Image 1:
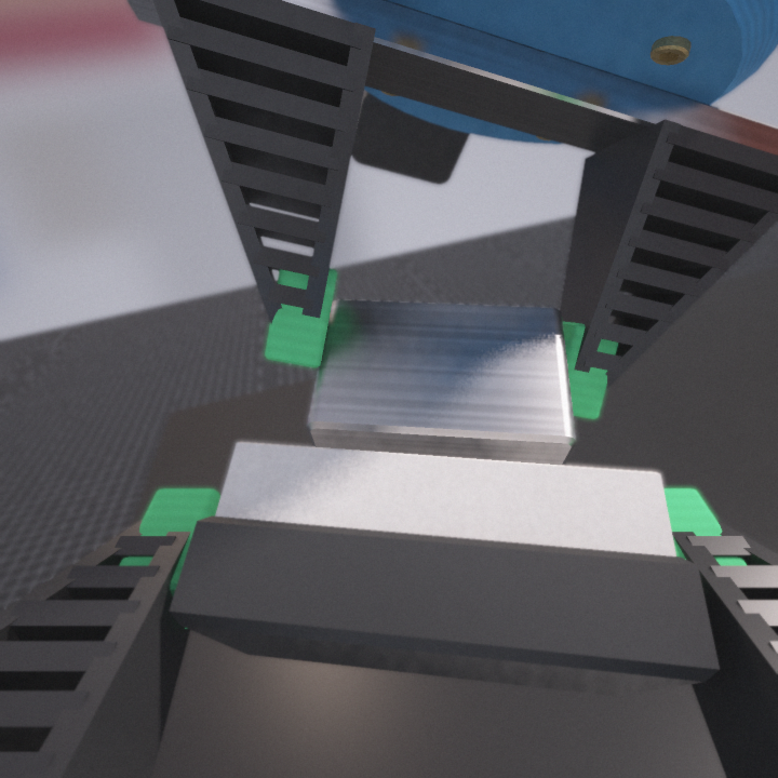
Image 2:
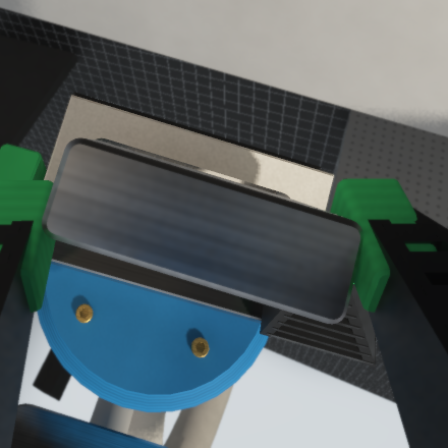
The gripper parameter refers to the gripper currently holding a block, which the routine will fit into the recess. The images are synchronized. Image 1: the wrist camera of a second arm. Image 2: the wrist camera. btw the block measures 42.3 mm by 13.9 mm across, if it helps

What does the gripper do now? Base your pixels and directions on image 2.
It's lined up and straight, so guide it straight in.

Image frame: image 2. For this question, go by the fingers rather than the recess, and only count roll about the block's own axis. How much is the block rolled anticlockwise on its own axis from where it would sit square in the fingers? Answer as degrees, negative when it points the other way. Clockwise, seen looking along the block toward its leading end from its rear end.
-17
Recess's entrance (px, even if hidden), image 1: x=437, y=494
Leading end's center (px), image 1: x=437, y=453
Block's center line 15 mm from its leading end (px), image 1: x=440, y=377
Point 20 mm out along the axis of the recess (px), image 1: x=443, y=387
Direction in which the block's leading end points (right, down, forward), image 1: [-0.09, 0.84, -0.54]
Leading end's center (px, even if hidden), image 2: x=185, y=205
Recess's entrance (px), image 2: x=183, y=201
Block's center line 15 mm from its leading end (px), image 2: x=194, y=217
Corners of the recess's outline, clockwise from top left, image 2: x=92, y=134, x=296, y=196, x=277, y=270, x=69, y=206
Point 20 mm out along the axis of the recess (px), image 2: x=196, y=216
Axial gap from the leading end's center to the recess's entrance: 7.1 mm
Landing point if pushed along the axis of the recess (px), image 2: x=181, y=201
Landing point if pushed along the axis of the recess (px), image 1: x=434, y=494
